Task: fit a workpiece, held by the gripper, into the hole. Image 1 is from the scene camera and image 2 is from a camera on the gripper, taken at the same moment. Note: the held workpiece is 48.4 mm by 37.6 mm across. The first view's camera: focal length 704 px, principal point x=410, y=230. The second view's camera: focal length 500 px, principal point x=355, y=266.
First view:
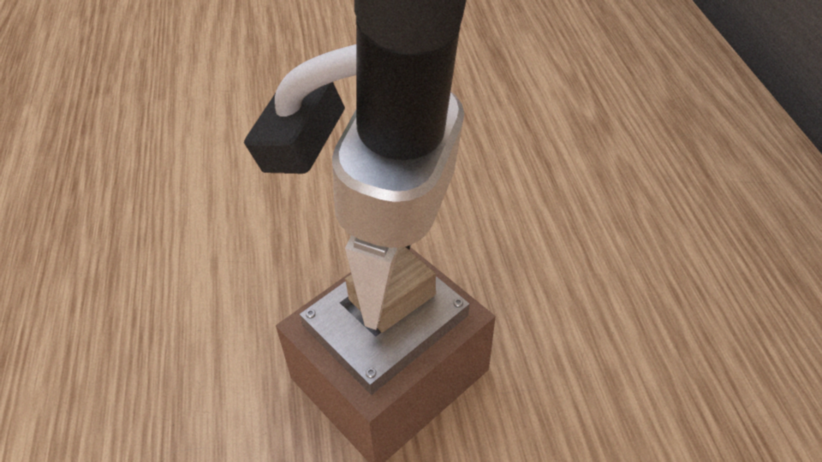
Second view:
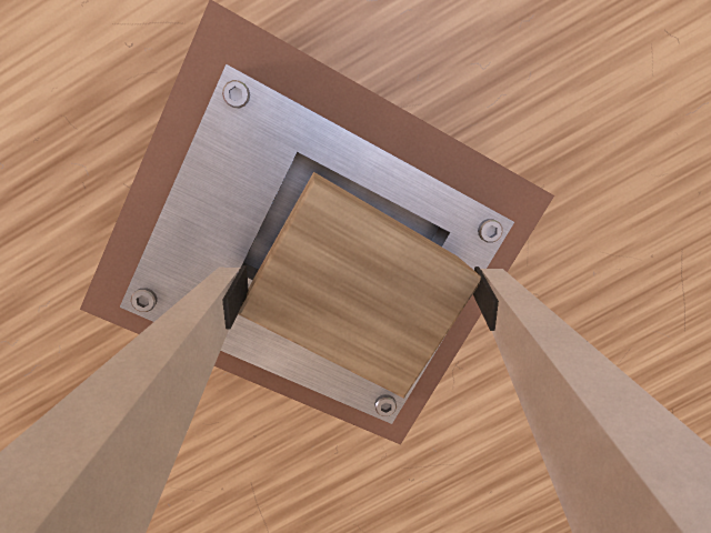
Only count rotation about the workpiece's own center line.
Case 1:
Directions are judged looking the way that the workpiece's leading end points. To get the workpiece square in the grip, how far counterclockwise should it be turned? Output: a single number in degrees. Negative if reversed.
31

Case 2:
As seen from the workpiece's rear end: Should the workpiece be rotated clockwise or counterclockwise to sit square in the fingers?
counterclockwise

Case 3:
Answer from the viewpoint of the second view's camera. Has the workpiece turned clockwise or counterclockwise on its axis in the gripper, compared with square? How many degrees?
31° clockwise

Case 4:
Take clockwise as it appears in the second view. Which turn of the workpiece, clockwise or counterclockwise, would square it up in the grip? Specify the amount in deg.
31° counterclockwise

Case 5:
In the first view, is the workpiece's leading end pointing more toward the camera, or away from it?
away
